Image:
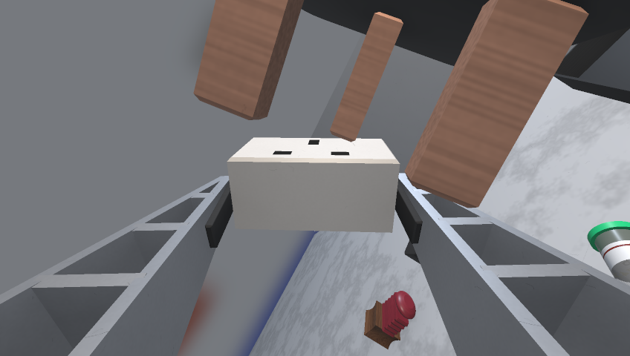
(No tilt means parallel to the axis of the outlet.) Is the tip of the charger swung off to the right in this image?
No.
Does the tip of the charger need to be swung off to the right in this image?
Yes.
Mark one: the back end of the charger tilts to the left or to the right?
right
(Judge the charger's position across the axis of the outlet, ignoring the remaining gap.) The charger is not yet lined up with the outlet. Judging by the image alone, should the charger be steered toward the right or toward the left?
Toward the left
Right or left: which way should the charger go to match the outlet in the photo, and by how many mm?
Left, 5.3 mm
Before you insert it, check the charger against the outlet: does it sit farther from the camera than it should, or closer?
Closer
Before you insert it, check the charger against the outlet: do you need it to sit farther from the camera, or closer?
Farther
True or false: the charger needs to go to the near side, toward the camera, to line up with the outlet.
False
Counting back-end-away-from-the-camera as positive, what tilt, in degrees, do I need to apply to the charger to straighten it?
-5.0 degrees
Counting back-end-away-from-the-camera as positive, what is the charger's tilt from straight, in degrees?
5.0 degrees
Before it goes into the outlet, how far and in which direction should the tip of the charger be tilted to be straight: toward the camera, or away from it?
5.0° away from the camera
